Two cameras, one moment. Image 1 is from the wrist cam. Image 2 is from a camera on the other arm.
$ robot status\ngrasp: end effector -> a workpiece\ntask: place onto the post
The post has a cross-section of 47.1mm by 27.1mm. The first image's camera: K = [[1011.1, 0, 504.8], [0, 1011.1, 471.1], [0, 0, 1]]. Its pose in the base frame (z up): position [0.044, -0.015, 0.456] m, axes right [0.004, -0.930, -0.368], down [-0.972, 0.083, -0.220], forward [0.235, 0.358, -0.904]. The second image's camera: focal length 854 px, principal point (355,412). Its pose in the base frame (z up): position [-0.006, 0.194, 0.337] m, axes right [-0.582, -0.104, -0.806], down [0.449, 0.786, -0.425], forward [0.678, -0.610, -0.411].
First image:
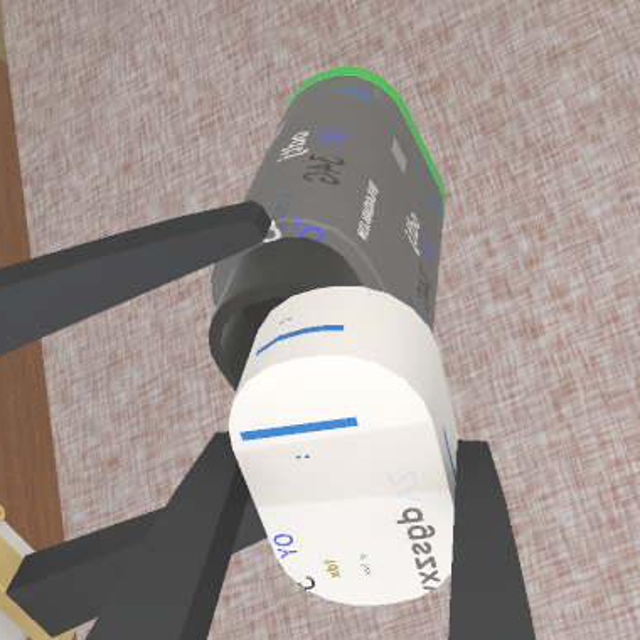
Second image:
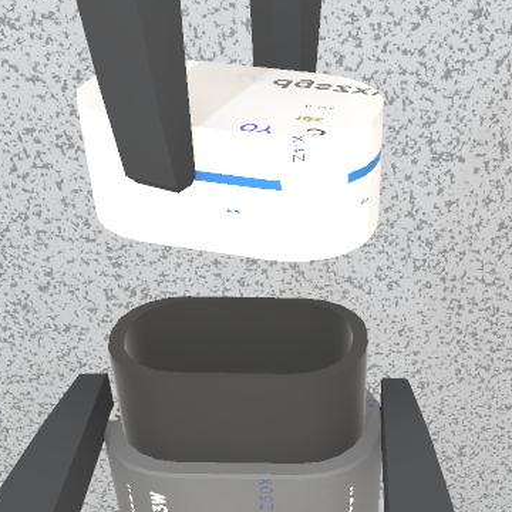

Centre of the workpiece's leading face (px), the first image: (363,415)
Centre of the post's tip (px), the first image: (310,390)
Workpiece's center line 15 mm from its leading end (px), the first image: (354,468)
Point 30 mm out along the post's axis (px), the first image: (285,487)
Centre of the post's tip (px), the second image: (239,335)
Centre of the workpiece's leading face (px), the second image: (238,213)
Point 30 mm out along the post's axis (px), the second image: (228,179)
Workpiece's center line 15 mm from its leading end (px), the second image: (232,132)
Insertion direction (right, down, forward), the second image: [-0.02, 0.78, 0.62]
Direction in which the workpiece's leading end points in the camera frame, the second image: [-0.02, 0.78, 0.62]
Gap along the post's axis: 18 mm
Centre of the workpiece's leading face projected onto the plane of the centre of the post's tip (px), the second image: (243,295)
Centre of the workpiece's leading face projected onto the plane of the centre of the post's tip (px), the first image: (372,363)

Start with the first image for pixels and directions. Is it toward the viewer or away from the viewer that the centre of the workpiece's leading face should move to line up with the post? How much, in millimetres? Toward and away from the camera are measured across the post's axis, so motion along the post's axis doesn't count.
9 mm away

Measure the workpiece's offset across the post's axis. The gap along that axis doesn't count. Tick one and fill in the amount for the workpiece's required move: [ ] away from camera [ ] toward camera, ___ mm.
Away from camera, 9 mm

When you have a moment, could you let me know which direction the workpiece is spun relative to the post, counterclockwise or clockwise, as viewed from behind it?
Clockwise

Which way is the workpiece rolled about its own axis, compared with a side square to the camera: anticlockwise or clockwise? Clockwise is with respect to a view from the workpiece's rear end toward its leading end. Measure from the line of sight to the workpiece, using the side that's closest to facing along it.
Anticlockwise

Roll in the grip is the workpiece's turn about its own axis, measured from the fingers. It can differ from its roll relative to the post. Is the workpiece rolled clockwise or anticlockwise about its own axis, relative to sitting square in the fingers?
Anticlockwise
